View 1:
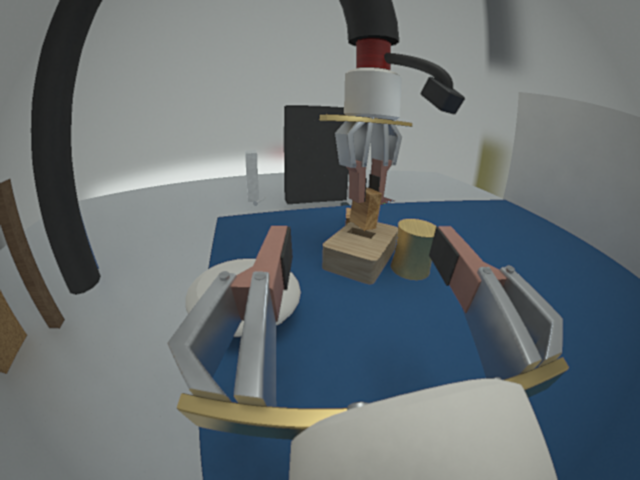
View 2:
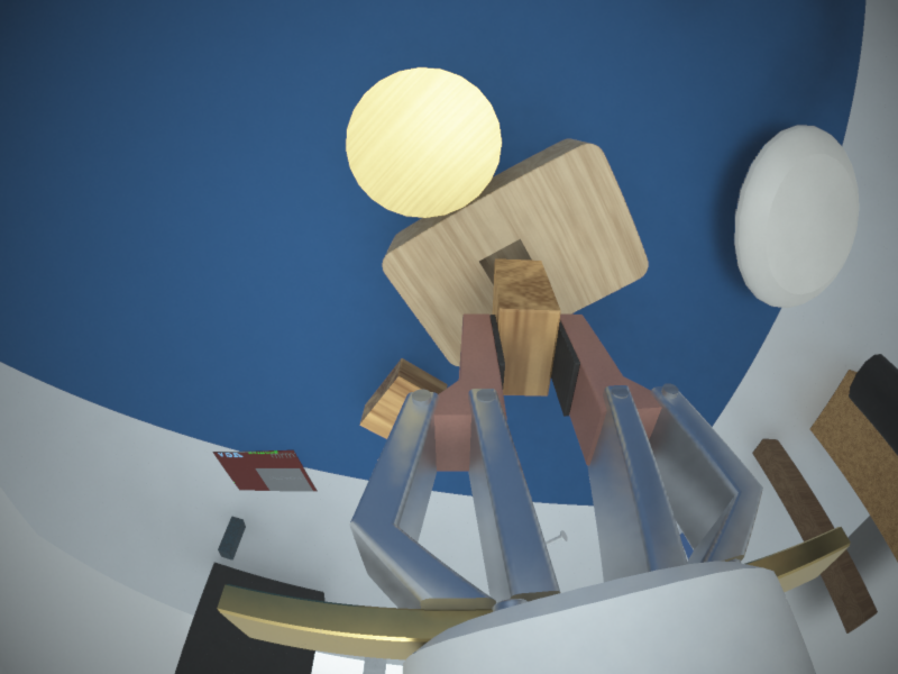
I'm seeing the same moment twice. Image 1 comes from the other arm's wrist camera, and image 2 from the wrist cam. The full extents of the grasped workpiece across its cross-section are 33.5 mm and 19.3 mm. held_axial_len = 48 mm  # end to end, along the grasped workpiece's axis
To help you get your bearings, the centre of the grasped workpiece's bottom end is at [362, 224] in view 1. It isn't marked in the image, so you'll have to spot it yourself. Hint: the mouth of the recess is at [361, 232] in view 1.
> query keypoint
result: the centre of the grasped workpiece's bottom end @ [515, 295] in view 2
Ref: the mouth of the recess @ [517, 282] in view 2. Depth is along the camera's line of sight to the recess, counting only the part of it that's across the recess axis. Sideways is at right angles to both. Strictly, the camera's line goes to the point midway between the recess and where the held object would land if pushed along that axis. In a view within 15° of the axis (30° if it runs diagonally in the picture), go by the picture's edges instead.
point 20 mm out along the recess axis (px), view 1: [362, 218]
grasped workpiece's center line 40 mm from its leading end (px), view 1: [366, 195]
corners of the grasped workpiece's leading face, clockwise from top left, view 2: [496, 259], [539, 261], [532, 329], [493, 328]
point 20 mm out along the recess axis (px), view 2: [524, 301]
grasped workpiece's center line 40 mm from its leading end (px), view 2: [523, 344]
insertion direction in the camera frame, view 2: [0.02, -0.51, 0.86]
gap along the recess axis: 10 mm
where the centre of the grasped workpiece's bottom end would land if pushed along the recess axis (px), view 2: [512, 286]
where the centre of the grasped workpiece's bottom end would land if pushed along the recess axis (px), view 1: [361, 231]

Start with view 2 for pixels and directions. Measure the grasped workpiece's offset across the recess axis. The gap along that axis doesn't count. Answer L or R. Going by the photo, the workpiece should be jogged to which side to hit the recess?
R

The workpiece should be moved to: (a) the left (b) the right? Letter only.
b

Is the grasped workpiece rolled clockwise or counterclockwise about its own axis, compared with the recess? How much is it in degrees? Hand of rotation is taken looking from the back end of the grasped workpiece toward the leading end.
clockwise, 31°

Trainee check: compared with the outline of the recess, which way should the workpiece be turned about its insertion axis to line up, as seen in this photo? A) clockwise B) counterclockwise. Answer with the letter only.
B

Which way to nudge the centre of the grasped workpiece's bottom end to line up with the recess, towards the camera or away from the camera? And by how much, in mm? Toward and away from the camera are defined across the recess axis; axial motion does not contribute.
towards, 1 mm

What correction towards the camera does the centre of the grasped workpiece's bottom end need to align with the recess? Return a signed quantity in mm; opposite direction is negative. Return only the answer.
1

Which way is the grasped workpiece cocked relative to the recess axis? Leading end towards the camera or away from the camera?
away

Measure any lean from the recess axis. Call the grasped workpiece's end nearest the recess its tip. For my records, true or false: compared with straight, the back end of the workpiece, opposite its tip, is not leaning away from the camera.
True

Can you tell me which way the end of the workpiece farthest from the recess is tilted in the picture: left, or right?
Left

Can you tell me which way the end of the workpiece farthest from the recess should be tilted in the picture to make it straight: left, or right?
Right

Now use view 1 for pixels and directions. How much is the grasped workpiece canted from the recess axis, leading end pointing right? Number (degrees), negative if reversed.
-3

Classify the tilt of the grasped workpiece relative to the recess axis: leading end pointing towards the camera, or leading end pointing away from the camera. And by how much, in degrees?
towards, 2°

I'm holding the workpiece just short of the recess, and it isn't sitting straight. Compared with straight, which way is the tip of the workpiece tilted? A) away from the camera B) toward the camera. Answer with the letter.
B
